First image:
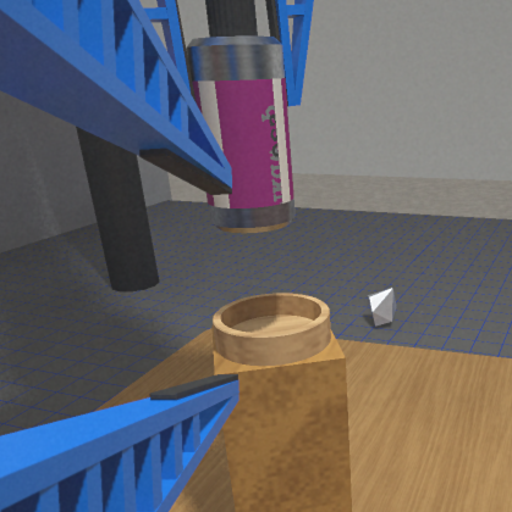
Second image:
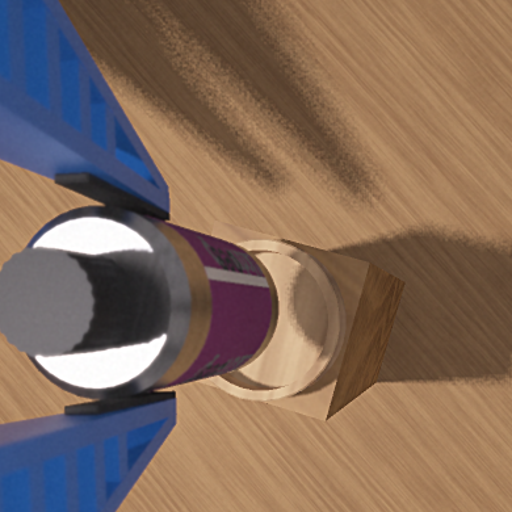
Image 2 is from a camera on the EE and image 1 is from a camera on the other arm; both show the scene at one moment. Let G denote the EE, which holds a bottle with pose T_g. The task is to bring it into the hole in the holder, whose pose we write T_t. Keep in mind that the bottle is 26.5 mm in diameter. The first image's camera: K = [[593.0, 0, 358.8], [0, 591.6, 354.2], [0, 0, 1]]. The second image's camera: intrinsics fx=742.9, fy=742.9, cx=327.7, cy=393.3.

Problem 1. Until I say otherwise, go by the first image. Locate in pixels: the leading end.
(253, 224)

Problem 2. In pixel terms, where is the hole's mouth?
(271, 312)

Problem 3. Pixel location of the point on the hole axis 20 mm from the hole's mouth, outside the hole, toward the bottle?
(265, 255)

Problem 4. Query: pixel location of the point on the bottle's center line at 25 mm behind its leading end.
(245, 140)

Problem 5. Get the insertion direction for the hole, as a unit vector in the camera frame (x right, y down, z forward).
[0.03, 0.90, 0.44]

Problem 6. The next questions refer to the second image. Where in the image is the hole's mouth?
(259, 321)

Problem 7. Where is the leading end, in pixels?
(218, 307)

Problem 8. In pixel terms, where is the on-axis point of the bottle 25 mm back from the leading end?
(170, 306)

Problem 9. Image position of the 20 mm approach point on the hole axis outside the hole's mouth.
(234, 321)

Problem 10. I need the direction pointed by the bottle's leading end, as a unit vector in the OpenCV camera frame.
[0.18, -0.10, 0.98]

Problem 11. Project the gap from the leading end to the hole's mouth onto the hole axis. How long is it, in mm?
30.8 mm

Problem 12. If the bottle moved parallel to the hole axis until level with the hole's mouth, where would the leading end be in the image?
(259, 309)

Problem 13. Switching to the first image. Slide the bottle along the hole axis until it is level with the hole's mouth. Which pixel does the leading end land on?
(263, 314)

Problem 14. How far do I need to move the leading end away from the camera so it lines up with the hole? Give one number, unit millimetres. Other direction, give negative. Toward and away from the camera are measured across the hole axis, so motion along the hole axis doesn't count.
0.9

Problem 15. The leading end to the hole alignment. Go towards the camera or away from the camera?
away

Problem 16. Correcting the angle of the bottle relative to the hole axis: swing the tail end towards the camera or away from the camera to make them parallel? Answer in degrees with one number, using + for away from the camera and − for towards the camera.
0
